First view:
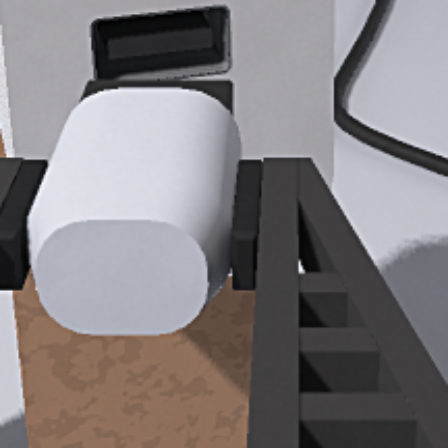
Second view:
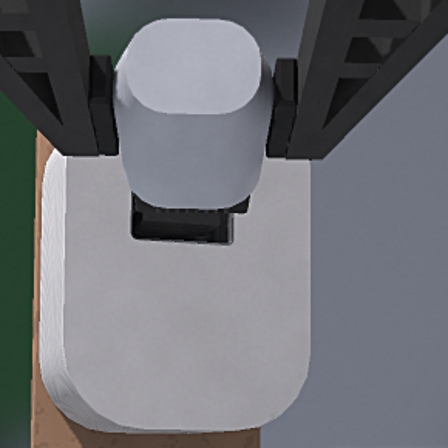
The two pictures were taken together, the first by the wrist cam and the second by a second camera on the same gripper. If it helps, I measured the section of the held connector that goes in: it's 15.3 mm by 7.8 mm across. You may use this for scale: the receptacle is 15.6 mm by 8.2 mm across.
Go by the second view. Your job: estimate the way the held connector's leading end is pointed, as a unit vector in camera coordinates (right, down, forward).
[-0.02, 0.17, 0.98]

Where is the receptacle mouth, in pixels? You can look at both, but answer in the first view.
(162, 46)

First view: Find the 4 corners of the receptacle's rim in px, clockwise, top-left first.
(92, 21), (227, 6), (229, 70), (97, 86)

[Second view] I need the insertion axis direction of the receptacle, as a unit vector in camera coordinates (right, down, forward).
[-0.29, 0.07, 0.95]

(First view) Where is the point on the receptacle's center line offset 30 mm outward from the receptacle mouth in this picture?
(221, 168)

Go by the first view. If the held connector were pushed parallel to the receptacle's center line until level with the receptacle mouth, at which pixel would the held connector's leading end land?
(133, 50)

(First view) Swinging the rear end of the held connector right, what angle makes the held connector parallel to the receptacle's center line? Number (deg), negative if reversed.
13

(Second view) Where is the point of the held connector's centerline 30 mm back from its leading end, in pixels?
(193, 92)

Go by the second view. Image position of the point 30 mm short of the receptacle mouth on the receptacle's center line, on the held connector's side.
(247, 163)

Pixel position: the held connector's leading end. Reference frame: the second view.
(192, 186)

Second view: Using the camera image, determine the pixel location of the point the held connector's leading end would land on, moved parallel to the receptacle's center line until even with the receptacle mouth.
(161, 212)

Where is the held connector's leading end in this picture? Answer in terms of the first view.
(161, 113)

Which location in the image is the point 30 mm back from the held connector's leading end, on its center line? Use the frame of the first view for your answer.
(130, 243)

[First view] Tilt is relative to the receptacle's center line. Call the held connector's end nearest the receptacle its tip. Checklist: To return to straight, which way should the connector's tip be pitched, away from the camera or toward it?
The tip should be pitched 11° toward the camera.

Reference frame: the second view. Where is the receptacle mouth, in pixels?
(183, 214)

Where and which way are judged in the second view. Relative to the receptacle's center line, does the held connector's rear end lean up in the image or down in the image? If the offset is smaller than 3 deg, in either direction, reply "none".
up

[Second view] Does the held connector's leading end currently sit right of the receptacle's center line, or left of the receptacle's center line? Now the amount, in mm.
left, 3 mm

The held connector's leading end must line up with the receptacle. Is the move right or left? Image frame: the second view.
right
